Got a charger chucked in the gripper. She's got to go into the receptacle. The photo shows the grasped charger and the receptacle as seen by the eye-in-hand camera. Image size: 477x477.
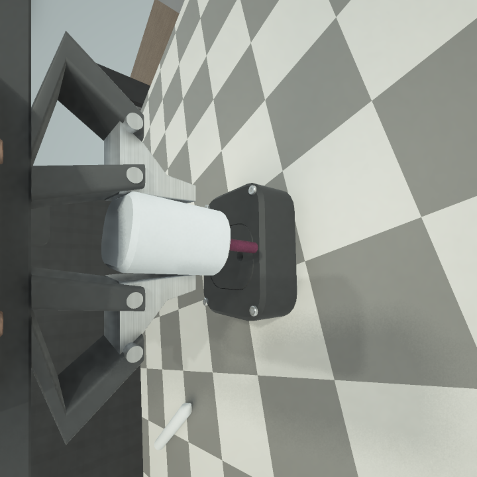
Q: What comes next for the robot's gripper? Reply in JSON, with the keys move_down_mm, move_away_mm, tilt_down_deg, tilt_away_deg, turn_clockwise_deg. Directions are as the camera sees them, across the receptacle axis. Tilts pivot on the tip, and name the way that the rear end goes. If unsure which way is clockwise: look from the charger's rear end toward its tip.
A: {"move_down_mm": 4.8, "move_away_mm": 19.7, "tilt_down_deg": 3, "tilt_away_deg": 4, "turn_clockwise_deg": -6}
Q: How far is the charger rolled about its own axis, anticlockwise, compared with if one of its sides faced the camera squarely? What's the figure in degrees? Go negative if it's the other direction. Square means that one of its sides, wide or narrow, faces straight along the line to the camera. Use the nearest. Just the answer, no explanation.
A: 2
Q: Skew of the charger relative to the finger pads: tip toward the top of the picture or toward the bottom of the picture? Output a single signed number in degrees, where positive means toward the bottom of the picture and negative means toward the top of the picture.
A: 7
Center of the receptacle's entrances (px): [228, 257]
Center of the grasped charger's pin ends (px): [239, 247]
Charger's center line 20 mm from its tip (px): [198, 241]
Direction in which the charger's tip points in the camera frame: [0.75, 0.12, 0.65]
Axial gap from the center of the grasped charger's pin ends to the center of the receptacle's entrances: 8 mm
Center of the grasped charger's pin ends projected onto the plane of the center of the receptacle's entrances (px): [254, 247]
